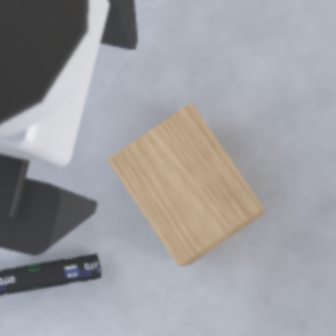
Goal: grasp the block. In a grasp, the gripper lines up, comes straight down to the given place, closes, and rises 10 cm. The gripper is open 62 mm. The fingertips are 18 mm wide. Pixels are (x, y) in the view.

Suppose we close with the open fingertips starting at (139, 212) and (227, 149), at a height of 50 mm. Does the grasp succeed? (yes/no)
yes
